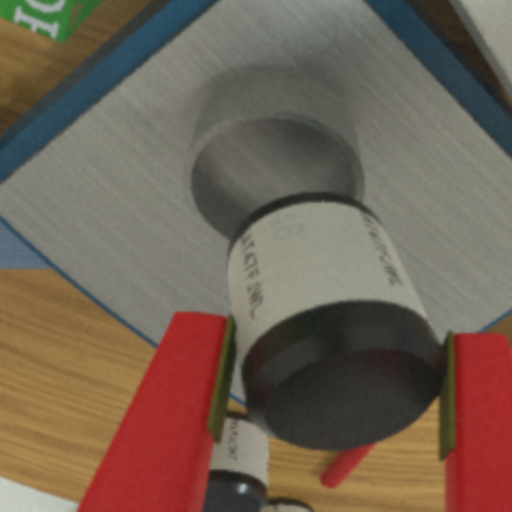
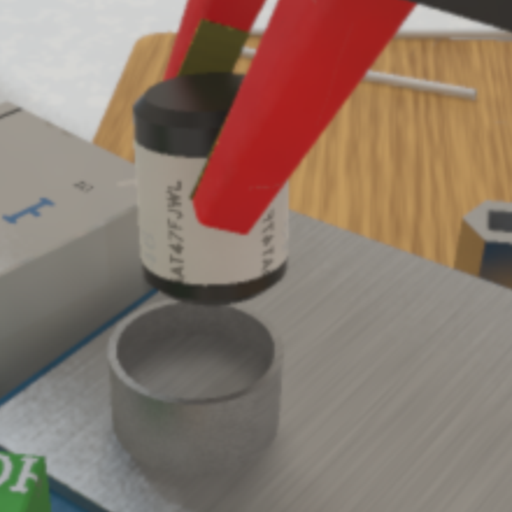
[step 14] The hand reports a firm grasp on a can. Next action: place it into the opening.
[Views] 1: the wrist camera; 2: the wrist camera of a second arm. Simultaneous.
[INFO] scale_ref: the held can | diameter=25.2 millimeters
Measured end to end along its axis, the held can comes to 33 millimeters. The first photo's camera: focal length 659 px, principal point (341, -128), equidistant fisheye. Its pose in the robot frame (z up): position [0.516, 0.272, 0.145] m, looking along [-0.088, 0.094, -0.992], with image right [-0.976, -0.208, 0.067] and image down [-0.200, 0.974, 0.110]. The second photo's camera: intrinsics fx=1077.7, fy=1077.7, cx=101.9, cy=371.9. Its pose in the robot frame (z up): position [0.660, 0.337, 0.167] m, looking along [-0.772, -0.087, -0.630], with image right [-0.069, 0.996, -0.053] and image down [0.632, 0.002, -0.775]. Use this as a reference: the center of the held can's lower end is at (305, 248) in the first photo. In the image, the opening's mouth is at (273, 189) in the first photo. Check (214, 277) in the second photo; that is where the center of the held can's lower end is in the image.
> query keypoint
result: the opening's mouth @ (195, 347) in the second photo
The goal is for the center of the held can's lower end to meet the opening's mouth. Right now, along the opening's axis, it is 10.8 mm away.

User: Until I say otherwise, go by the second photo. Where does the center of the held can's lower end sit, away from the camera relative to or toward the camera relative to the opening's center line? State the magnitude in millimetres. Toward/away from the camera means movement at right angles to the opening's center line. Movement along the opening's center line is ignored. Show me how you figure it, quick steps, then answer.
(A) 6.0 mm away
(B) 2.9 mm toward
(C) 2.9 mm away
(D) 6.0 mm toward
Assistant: The second photo: leading end at (214, 277), opening at (195, 347)
The first photo: leading end at (305, 248), opening at (273, 189)
Let g be the gap along the axis, d the offset away from the second photo's camera, and s the offset to the right in the second photo
s ≈ 3.3 mm
In the second photo it looks 12.2 mm out along the axis: 0.79 g + 0.61 d - 0.01 s = 12.2
In the first photo it looks 5.5 mm across the axis (right is positive): 0.99 d - 0.14 s = 5.5
Solving: g = 10.8 mm, d = 6.0 mm
Answer: A

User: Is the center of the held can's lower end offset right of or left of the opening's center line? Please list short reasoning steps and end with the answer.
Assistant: Leading end at (214, 277), opening at (195, 347)
Gap along the axis ≈ 10.8 mm
Pushed straight in, it lands at (213, 327)
Its miss has a component of 18.4 px right
Scale that way ≈ 5.58 px/mm
Offset = 18.4 / 5.58 = 3.3 mm
Answer: right

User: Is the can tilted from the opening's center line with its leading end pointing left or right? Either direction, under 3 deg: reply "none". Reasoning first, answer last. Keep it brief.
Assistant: Leading end at (214, 277)
30 mm back along its center line: (210, 110)
If it were straight, that would be at (216, 120)
The difference has a component of 6.0 px left
At about 6.29 px/mm, that's 6.0 / 6.29 = 1.0 mm
Its back end leans asin(1.0 / 30) = 2° that way, so its leading end points right
Answer: none

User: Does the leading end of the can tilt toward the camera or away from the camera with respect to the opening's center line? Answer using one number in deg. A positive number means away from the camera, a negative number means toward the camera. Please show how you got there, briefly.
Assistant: Leading end at (214, 277)
30 mm back along its center line: (210, 110)
If it were straight, that would be at (216, 120)
The difference has a component of 11.9 px away from the camera
At about 2.8 px/mm, that's 11.9 / 2.8 = 4.2 mm
Its back end leans asin(4.2 / 30) = 8° that way, so its leading end points toward the camera
Answer: -8
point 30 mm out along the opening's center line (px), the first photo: (268, 309)
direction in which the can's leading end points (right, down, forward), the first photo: [-0.21, -0.11, 0.97]
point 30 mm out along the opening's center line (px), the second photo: (195, 199)
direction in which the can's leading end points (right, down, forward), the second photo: [0.07, 0.86, 0.51]
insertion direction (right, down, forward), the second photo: [0.05, 0.77, 0.63]
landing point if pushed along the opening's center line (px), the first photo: (304, 210)

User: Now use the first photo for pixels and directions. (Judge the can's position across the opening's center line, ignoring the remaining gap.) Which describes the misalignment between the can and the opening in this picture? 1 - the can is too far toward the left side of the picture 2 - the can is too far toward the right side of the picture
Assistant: 2

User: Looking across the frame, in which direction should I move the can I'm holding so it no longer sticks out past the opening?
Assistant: To the left.
